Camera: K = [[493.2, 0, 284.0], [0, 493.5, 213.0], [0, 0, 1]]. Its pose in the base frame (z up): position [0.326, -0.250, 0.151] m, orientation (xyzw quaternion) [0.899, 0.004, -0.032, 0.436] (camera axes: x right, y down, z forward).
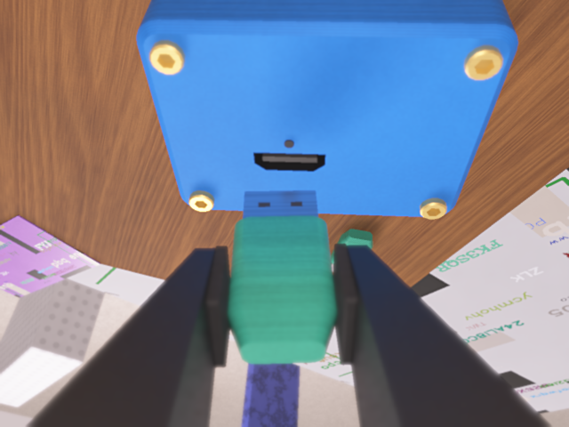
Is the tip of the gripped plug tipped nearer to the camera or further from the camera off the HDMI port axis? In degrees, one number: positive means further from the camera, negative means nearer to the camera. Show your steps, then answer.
If it were straight, the gripped plug would be seen about 50° from end-on
It's seen about 41° from end-on
Its rear end leans 50 - 41 = 9° nearer to the camera, so its tip points further from the camera
=> 9
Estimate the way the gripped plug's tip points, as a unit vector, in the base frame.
[-0.08, -0.16, -0.98]
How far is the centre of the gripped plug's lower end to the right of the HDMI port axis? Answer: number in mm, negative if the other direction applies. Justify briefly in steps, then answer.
Tip at [280, 198], HDMI port at [289, 162]
Gap along the axis ≈ 7.8 mm
Pushed straight in, it lands at [282, 170]
Its miss has a component of 6.2 px to the left
Scale that way ≈ 4.81 px/mm
Offset = 6.2 / 4.81 = 1.3 mm
=> -1.3
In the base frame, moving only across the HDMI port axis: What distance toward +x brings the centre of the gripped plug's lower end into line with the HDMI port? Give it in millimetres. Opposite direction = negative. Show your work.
Move to the right ≈ 1.3 mm, along [1.00, -0.07, 0.00]
Move further from the camera ≈ -2.5 mm, along [-0.07, -1.00, 0.00]
x: 1.3 × 1.0 + -2.5 × -0.07 = 1.5 mm
=> 1.5
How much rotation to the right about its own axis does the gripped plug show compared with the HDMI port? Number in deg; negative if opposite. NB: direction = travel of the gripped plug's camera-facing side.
0
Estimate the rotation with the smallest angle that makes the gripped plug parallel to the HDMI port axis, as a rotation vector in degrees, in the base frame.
[9, -5, 0]
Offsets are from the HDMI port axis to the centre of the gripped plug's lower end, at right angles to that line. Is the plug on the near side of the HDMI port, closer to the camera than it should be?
No
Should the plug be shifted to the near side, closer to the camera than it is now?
Yes
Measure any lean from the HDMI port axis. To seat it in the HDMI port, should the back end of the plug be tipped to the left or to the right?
left
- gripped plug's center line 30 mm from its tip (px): [282, 325]
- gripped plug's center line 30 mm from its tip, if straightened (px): [268, 340]
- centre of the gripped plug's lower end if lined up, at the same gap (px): [287, 191]
